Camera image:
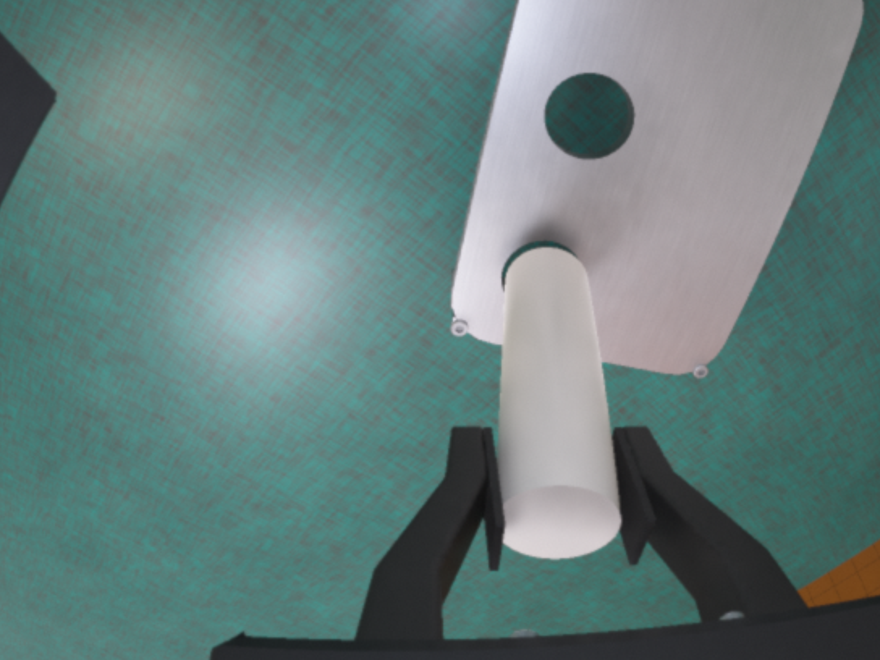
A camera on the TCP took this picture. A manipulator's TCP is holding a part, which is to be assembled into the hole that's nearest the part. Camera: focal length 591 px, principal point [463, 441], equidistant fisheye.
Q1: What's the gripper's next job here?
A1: Swing the part's back end 7° right and 2° to the near side, pivoting on its tip. Shift the part 1.0 mm left and 2.3 mm to the far side. Then slide it straight in.
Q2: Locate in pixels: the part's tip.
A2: [546, 283]
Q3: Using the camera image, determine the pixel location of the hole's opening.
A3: [542, 277]
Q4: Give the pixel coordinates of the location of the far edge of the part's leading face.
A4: [556, 316]
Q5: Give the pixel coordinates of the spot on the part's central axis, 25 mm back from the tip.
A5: [549, 326]
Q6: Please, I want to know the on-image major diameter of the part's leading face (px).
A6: 82
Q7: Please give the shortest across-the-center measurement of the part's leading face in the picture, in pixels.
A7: 69
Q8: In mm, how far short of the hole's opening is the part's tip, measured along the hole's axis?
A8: 9.1 mm
